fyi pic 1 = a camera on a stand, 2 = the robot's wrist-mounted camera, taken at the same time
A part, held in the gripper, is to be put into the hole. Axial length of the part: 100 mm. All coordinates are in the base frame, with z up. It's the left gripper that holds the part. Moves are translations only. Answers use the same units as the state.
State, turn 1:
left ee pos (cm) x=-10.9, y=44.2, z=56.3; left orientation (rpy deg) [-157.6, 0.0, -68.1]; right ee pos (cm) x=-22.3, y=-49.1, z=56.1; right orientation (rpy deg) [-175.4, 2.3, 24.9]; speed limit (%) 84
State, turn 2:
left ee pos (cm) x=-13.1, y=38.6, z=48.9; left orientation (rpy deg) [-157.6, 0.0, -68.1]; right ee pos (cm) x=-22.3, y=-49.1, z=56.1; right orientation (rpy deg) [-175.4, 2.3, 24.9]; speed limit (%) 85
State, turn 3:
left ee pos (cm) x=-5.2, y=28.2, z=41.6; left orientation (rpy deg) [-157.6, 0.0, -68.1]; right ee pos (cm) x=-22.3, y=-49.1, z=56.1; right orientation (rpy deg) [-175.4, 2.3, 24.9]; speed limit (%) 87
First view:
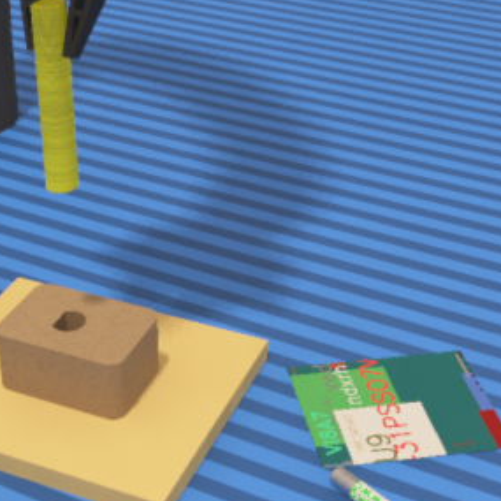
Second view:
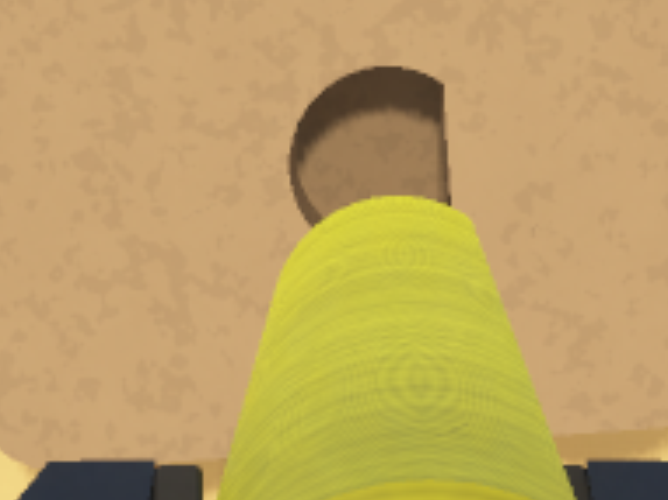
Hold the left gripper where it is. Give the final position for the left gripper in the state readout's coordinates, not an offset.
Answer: x=-5.2, y=28.2, z=41.6
